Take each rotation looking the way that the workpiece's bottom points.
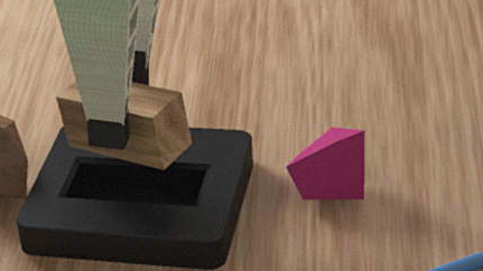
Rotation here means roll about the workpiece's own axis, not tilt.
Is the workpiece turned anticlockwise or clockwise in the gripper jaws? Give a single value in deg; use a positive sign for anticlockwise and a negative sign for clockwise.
-23
